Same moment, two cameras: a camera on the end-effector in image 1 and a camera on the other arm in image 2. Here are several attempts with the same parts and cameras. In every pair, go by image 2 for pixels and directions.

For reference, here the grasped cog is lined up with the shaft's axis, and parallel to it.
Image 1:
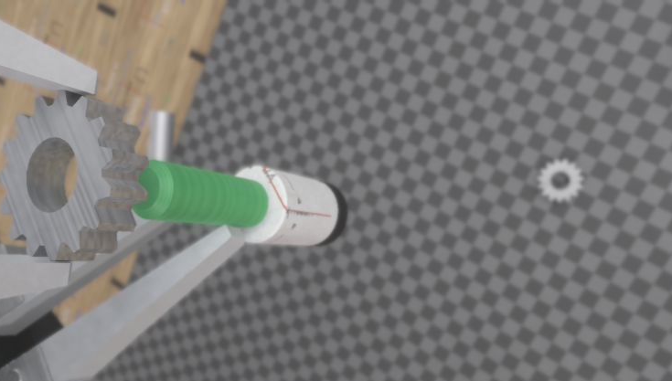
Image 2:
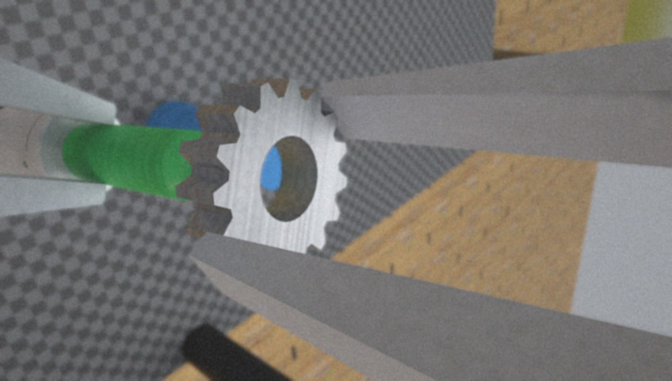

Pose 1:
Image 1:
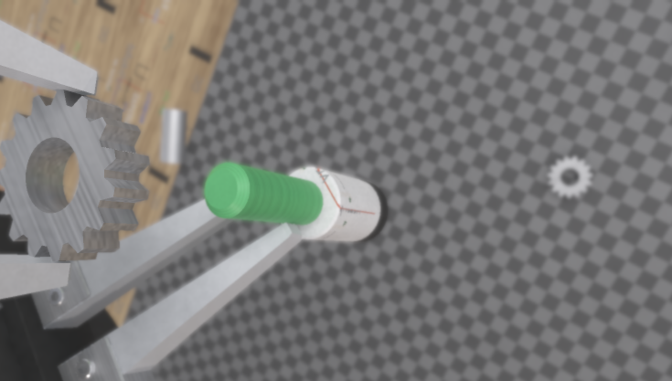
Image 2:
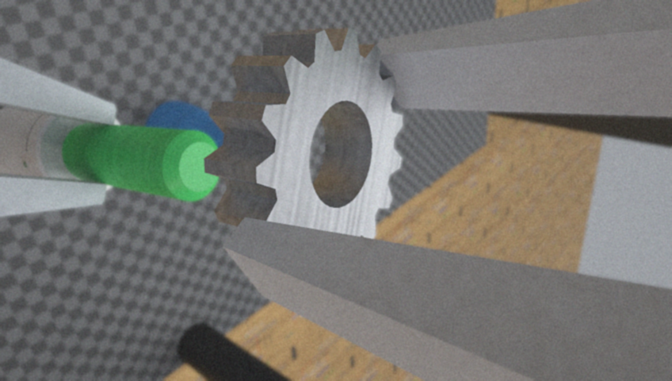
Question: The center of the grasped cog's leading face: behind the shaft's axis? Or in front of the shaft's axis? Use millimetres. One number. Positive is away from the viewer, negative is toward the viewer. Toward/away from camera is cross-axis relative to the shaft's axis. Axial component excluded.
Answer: -7.0
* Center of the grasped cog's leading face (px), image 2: (294, 148)
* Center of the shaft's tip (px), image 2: (200, 167)

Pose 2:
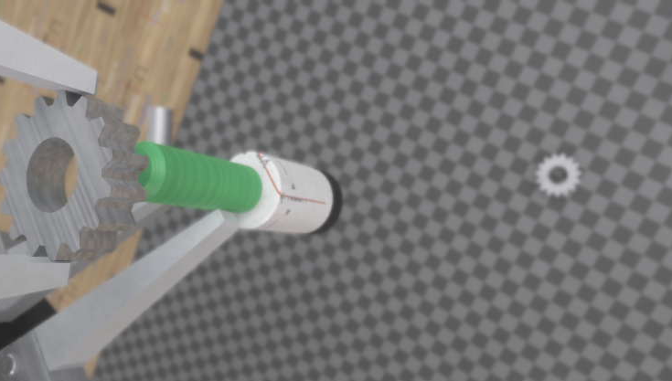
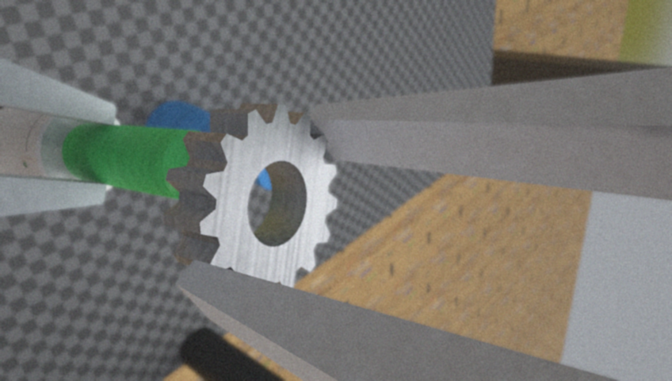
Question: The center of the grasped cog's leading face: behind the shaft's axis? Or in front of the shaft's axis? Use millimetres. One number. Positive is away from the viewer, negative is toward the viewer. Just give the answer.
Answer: -0.6
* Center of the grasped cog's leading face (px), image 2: (242, 197)
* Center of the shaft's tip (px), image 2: (200, 167)

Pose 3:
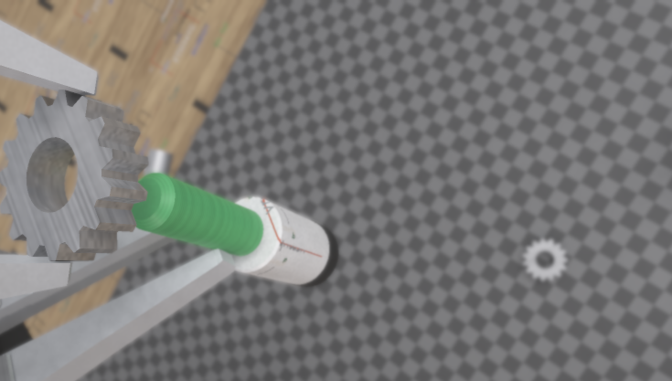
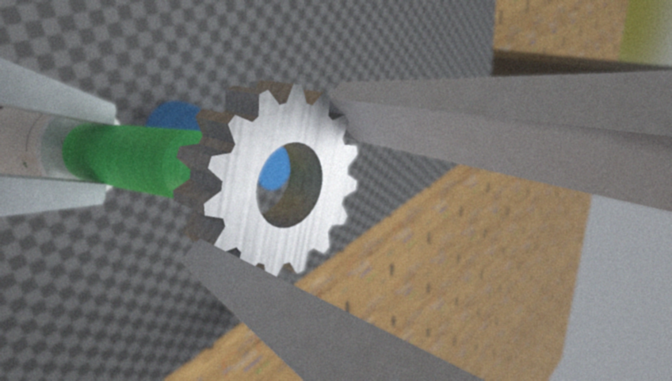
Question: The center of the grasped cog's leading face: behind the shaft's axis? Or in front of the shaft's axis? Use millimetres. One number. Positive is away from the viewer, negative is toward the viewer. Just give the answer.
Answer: 0.0
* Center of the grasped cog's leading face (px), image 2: (258, 175)
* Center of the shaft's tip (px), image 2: (200, 167)

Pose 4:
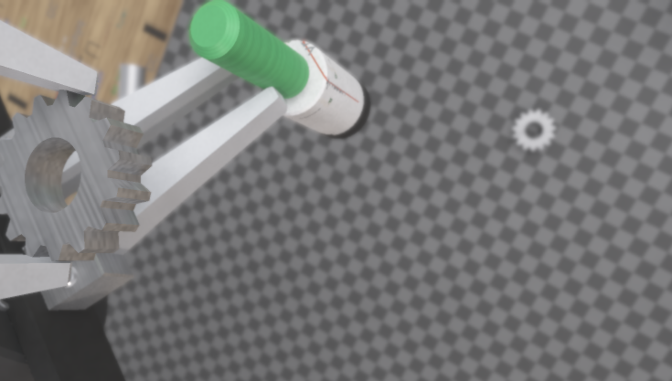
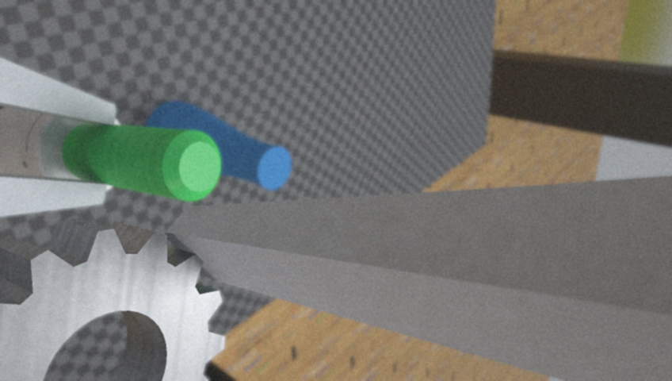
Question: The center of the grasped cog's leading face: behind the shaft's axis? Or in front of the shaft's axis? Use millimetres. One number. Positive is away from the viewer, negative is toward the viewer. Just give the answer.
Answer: -21.1
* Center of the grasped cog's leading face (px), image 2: (70, 352)
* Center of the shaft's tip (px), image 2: (200, 167)
